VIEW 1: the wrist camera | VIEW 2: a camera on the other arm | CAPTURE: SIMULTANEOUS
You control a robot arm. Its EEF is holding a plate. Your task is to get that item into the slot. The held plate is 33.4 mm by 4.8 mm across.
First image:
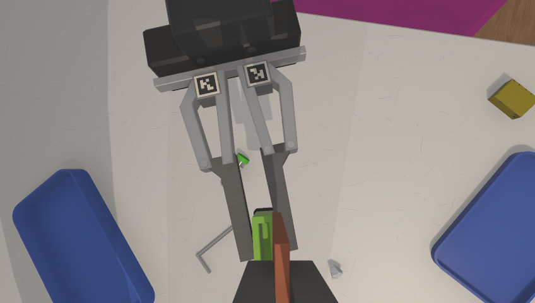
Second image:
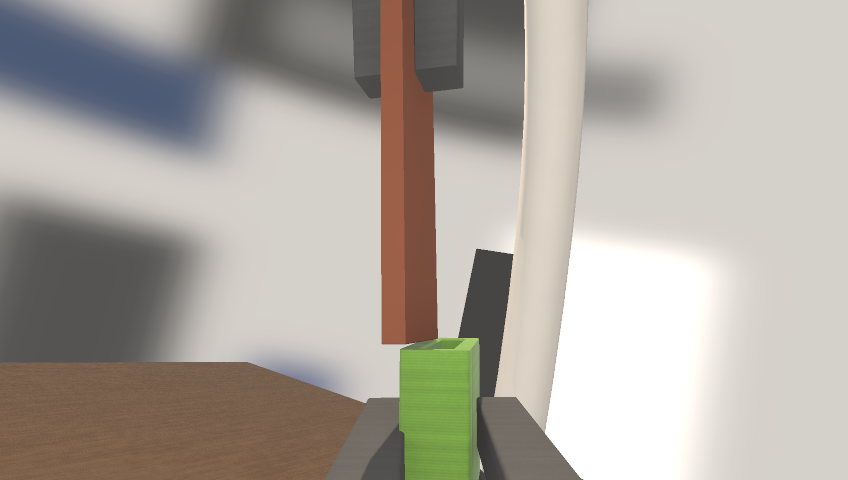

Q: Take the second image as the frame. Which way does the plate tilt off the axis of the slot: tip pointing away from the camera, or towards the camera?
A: Towards
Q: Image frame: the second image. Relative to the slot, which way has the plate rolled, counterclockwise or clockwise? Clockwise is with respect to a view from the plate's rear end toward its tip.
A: Clockwise
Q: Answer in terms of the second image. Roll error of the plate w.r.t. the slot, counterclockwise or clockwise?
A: Clockwise
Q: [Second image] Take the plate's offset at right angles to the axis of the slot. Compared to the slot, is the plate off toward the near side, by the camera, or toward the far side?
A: Toward the near side, 6 mm.
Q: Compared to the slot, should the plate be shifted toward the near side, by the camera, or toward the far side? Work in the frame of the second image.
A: Toward the far side, 6 mm.
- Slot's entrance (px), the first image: (266, 254)
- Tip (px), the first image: (276, 242)
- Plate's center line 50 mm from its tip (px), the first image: (279, 267)
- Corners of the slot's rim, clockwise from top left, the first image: (258, 223), (269, 222), (273, 285), (262, 286)
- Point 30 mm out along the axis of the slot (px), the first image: (263, 268)
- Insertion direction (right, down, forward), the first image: [0.03, 0.09, 1.00]
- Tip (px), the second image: (413, 341)
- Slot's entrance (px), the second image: (445, 342)
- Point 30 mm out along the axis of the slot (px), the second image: (445, 217)
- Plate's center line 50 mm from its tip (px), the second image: (410, 130)
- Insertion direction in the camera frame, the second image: [-0.01, 0.99, -0.13]
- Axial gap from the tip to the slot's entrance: 0.001 m
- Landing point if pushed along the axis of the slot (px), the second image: (413, 344)
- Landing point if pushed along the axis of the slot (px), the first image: (276, 241)
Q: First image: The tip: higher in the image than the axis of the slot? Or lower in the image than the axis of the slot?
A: Higher
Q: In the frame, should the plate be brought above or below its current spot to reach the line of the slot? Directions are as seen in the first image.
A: Below
